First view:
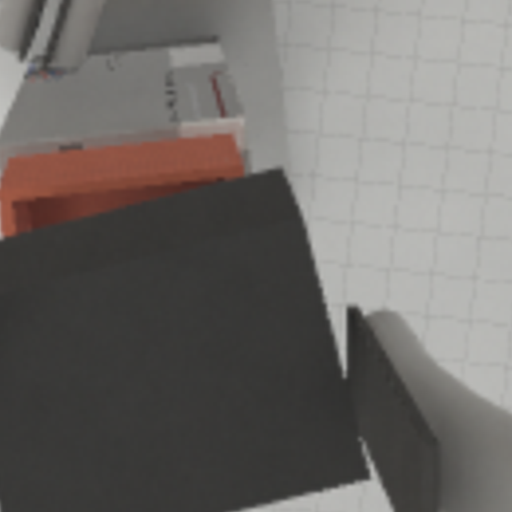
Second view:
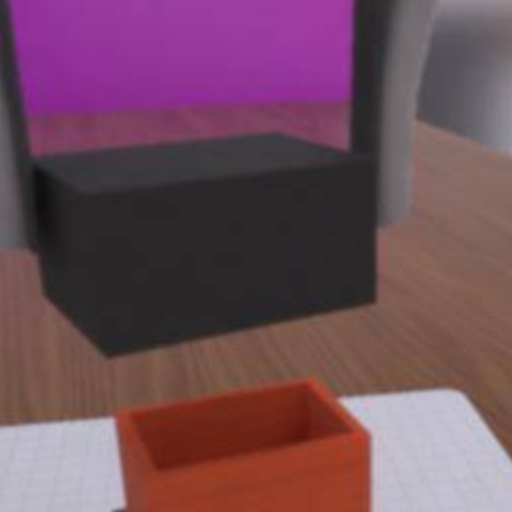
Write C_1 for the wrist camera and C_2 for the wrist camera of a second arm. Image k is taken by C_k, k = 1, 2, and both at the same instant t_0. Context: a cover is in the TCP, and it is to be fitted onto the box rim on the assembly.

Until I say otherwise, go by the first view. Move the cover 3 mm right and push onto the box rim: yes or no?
No. That move goes the wrong way. Twist the cover 8 degrees clockwise, as seen from its rear end. Shift the cover 3 mm left. Then slide it straight on.
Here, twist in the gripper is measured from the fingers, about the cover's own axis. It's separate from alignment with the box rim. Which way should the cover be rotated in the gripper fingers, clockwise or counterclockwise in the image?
Clockwise
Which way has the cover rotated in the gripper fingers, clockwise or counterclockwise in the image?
Counterclockwise
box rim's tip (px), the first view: (129,264)
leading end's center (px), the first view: (155,319)
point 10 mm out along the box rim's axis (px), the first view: (128,290)
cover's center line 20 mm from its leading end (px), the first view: (157,392)
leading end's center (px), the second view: (207,301)
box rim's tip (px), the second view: (239,422)
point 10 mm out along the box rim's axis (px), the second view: (235,362)
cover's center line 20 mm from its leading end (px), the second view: (196,160)
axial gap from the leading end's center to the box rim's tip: 20 mm
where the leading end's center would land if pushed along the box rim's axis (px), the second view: (217,425)
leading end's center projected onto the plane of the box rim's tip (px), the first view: (153,264)
